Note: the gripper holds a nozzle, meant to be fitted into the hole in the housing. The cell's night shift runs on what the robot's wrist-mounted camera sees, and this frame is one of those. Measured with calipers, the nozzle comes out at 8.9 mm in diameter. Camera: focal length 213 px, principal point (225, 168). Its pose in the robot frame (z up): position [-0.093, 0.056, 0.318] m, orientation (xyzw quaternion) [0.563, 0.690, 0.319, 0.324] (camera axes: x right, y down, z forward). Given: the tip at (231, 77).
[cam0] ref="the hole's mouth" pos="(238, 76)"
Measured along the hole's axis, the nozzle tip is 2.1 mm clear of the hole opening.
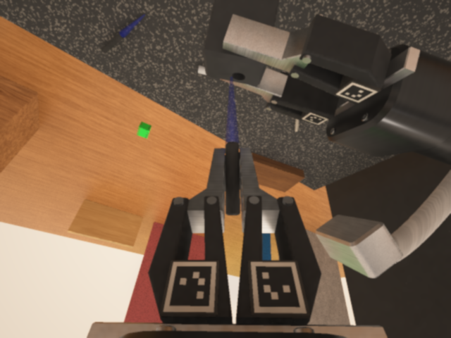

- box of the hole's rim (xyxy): [231, 72, 245, 80]
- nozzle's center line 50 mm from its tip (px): (232, 147)
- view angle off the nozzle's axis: 56°
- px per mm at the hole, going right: 1.4
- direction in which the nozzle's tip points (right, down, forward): [-0.01, -0.98, 0.18]
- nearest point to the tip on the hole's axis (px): (238, 79)
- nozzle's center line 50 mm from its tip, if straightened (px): (217, 147)
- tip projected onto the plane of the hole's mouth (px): (232, 74)
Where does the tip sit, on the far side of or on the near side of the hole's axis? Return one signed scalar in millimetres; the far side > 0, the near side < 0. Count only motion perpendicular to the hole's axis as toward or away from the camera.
-1.1
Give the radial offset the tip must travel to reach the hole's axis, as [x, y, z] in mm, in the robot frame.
[0.9, 4.8, -0.3]
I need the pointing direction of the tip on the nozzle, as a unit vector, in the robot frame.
[-0.41, -0.15, -0.90]
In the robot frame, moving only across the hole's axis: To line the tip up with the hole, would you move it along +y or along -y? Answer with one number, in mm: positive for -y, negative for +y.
-4.8
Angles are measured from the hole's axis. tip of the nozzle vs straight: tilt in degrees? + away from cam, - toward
+6°
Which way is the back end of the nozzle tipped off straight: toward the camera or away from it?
The back end is tipped toward the camera.
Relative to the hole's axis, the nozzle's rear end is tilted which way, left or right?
right
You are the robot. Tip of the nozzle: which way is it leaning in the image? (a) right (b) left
b
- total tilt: 12°
